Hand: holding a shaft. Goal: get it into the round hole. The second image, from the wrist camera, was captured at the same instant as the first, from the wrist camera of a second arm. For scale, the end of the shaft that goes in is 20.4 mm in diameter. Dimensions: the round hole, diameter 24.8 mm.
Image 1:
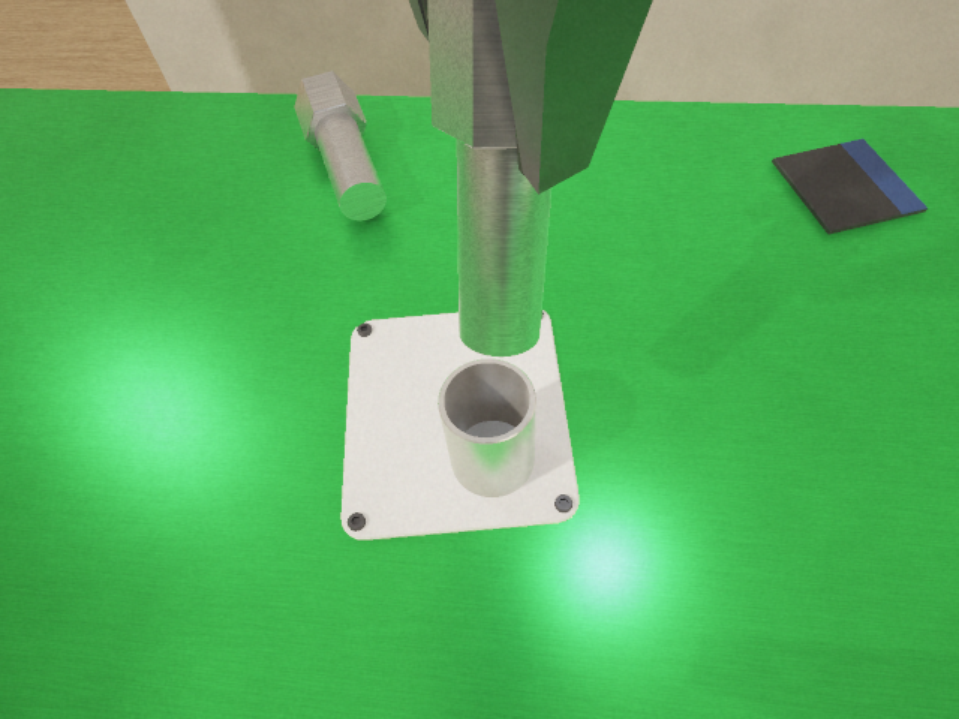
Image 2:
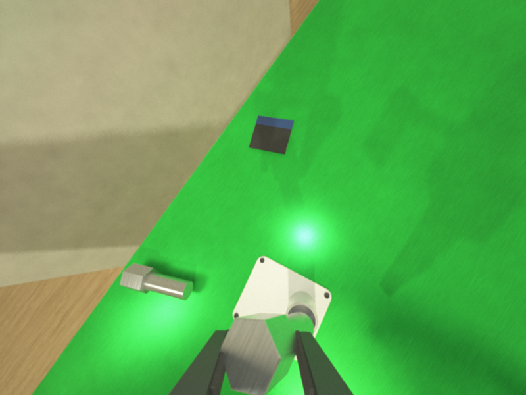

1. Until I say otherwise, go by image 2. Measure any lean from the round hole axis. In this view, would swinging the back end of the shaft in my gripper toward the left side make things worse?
Yes
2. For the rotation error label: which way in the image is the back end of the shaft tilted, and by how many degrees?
Left, 15.5°
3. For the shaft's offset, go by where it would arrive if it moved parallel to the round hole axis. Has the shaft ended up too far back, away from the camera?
No
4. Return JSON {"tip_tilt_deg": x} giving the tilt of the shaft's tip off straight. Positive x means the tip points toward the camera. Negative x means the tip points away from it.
{"tip_tilt_deg": -11.7}
